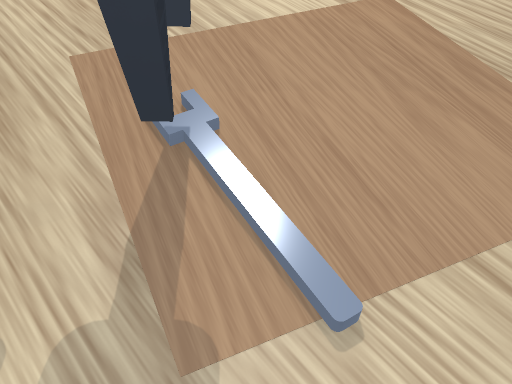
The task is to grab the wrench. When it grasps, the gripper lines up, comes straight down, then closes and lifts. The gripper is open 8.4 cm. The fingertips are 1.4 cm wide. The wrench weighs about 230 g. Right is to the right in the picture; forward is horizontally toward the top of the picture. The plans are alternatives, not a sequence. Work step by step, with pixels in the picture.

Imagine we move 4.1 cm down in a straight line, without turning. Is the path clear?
Path of the gripper's tip: (169, 65) to (176, 127)
Height above the table: 5.6 cm to 1.5 cm
Nothing is in the way.
Answer: Yes.

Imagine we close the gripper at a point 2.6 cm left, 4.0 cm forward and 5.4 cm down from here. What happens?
Open fingertips: (154, 69) and (134, 146)
Their height above the table: 0.3 cm
Way in: clear.
The fingers overlap it by 0.7 cm from their tips.
They only catch its edge, so the first finger pushes it aside.
Answer: A finger catches its edge, and pushes it aside.

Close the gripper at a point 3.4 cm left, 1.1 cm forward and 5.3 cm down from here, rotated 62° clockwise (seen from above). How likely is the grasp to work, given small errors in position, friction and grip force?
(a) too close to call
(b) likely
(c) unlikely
Open fingertips: (54, 152) and (188, 113)
Their height above the table: 0.3 cm
Way in: a finger hits the wrench at (190, 97).
Answer: c

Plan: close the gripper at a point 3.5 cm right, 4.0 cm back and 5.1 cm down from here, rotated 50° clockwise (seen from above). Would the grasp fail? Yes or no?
Open fingertips: (168, 228) and (290, 158)
Their height above the table: 0.5 cm
Way in: clear.
The fingers overlap it by 0.4 cm from their tips.
Width at the pads: 1.7 cm
Once gripped, the pads press on it head-on.
Weight: about 230 g
Center of mass: (234, 179), 0.7 cm horizontally from the middle of where it's gripped
The pads can hold that.
Answer: No

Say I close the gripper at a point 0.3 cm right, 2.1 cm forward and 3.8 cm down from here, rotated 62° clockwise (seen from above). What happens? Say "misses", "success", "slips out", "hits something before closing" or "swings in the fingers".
Open fingertips: (116, 122) and (245, 85)
Their height above the table: 1.8 cm
Way in: clear.
Between the pads: nothing. They close 0.9 cm short of it.
Answer: misses
